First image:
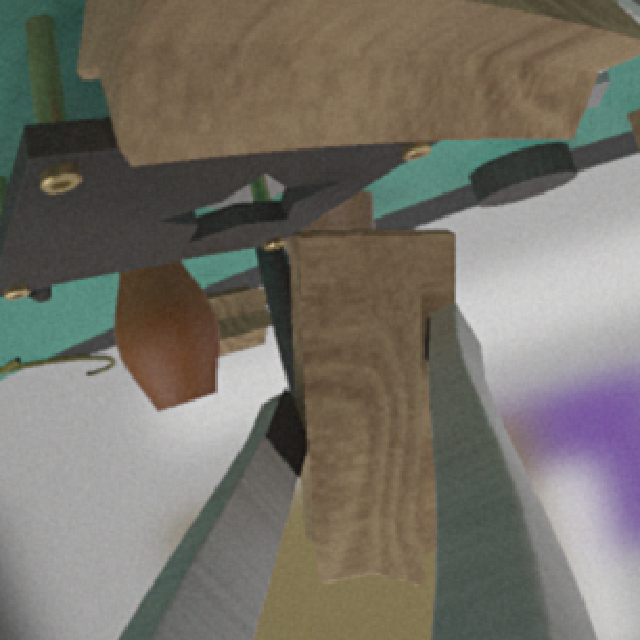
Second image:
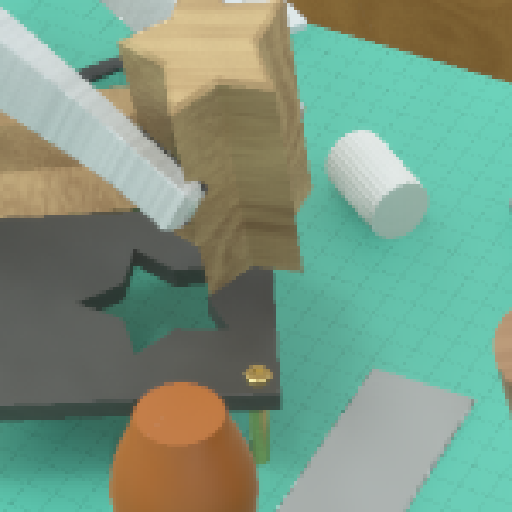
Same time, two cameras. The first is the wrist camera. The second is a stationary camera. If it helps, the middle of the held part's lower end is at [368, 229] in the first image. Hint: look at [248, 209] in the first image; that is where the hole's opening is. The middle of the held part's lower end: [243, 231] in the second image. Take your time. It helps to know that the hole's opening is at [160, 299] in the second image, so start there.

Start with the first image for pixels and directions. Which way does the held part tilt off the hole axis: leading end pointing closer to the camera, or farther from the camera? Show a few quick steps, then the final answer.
If it were straight, the held part would be seen about 79° from end-on
It's seen about 91° from end-on
Its rear end leans 91 - 79 = 12° farther from the camera, so its leading end points closer to the camera
Final answer: closer
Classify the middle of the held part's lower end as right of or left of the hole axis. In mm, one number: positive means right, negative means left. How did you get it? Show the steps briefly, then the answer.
Leading end at [368, 229], hole at [248, 209]
Gap along the axis ≈ 11.6 mm
Pushed straight in, it lands at [354, 181]
Its miss has a component of 109.5 px right
Scale that way ≈ 4.51 px/mm
Offset = 109.5 / 4.51 = 24.3 mm
Final answer: 24.3
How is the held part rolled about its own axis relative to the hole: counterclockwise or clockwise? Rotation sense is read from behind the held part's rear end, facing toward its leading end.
clockwise
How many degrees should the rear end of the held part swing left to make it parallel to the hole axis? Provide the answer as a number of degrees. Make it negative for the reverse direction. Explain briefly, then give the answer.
Leading end at [368, 229]
50 mm back along its center line: [373, 444]
If it were straight, that would be at [435, 444]
The difference has a component of 57.0 px left
At about 4.36 px/mm, that's 57.0 / 4.36 = 13.1 mm
Its rear end leans asin(13.1 / 50) = 15° that way, so its leading end points right
Final answer: -15
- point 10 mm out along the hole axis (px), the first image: [260, 251]
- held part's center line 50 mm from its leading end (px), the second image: [221, 116]
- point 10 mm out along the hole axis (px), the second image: [158, 268]
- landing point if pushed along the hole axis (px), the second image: [244, 266]
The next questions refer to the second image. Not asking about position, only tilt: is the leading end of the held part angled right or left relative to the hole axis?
right
